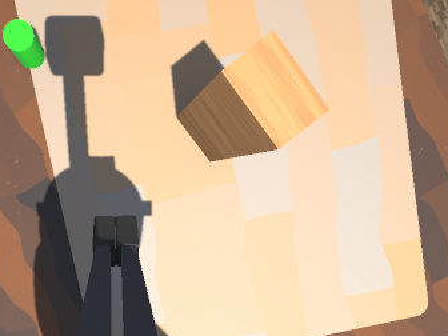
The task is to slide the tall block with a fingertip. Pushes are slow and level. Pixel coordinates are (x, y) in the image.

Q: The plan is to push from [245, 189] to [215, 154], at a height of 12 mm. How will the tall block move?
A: It slides, and turns clockwise by about 15° (seen from above).
